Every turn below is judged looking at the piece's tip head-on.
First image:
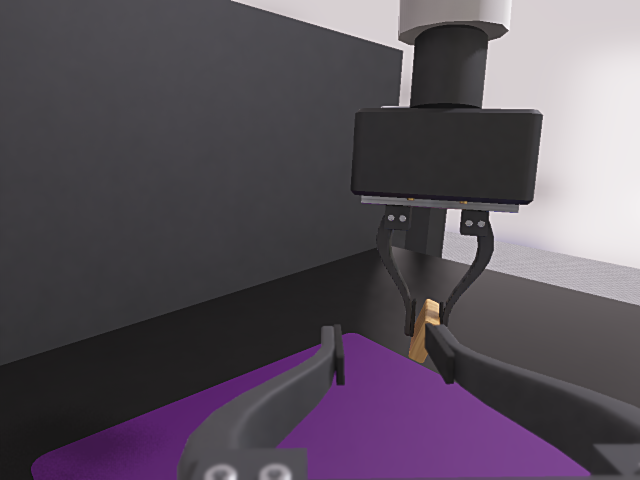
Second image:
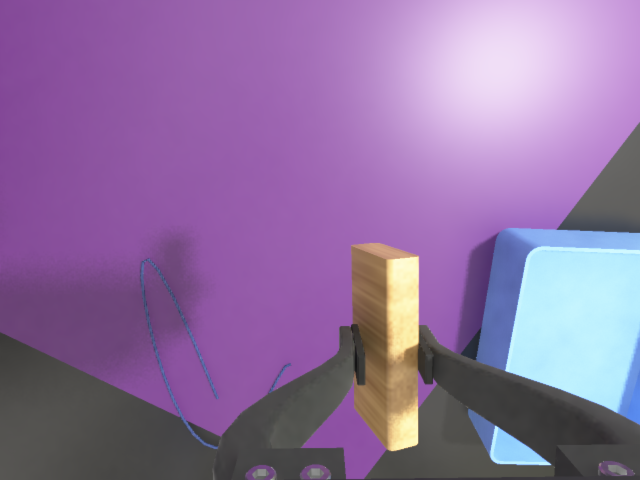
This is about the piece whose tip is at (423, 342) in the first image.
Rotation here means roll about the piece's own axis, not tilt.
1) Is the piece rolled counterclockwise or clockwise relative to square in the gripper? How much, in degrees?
Clockwise, 19 degrees
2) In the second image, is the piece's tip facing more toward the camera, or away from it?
Away
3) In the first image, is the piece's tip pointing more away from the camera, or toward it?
Toward
